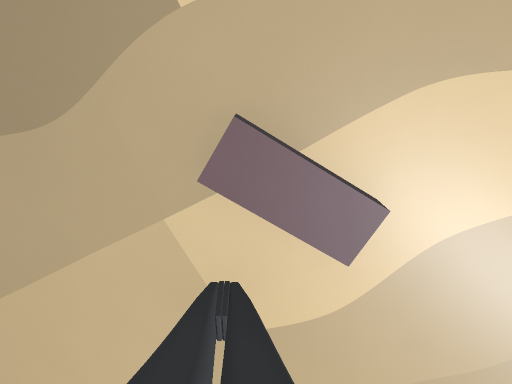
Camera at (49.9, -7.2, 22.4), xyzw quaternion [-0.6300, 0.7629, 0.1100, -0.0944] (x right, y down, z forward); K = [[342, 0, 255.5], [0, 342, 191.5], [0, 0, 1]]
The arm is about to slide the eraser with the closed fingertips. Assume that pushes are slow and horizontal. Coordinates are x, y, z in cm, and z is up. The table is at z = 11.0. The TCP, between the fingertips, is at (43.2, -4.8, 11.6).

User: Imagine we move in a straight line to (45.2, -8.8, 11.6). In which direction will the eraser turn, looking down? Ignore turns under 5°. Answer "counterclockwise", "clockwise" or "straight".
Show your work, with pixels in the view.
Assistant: The push goes from (225, 292) to (327, 224).
In the view, it goes mostly right.
The center of mass is at (292, 190).
The push's line passes below the center of mass.
Pushing right, below the center of mass, turns it counterclockwise.
Answer: counterclockwise

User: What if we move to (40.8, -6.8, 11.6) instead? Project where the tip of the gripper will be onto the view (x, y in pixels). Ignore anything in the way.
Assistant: (291, 338)

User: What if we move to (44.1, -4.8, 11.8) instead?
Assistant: (219, 273)

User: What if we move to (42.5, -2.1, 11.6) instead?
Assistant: (158, 321)
